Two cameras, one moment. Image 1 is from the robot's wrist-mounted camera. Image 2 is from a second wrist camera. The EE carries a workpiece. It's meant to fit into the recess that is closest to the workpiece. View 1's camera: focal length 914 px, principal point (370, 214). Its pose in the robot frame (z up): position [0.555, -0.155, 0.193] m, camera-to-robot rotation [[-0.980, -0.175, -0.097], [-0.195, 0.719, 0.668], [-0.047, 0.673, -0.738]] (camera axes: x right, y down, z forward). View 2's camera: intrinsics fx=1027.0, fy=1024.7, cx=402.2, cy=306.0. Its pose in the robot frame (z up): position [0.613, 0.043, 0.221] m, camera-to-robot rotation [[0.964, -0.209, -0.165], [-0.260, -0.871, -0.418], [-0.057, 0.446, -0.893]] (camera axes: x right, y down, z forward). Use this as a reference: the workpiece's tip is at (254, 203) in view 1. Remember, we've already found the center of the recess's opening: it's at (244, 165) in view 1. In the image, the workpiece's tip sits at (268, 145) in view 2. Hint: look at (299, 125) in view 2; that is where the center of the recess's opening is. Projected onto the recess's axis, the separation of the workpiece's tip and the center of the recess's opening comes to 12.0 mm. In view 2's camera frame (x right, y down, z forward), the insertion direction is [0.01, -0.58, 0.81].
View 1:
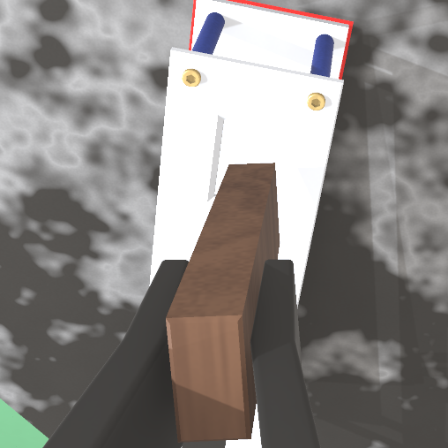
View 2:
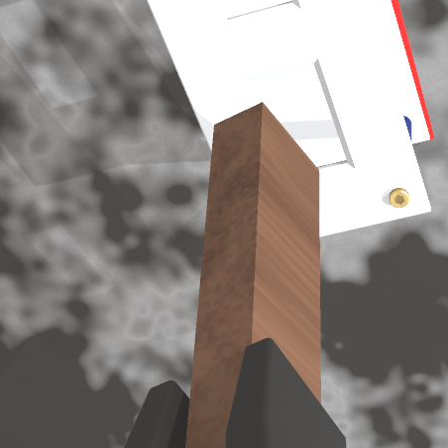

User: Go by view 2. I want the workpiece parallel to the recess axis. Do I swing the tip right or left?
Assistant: right

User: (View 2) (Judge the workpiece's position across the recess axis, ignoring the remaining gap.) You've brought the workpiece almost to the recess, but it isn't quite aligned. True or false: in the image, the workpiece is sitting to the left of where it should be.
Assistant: True

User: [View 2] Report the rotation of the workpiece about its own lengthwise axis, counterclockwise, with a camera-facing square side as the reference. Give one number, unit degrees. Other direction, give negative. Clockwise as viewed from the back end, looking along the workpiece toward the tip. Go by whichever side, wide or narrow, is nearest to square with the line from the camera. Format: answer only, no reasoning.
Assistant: 35

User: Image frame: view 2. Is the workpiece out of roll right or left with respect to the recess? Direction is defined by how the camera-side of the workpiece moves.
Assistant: left

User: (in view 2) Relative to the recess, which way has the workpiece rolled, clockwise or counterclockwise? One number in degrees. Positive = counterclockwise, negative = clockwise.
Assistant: 13

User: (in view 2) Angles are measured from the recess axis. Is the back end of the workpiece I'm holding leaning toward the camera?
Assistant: No.

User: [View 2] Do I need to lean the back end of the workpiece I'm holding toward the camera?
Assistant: Yes.
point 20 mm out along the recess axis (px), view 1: (233, 209)
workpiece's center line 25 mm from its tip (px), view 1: (246, 237)
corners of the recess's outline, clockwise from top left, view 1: (223, 121), (277, 131), (265, 207), (213, 198)
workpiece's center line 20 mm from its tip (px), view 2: (265, 220)
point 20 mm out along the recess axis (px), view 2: (289, 171)
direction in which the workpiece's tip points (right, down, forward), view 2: [-0.06, -0.78, 0.63]
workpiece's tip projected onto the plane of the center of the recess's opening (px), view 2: (275, 118)
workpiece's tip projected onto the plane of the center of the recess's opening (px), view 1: (260, 177)

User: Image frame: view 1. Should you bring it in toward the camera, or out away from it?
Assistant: In toward the camera
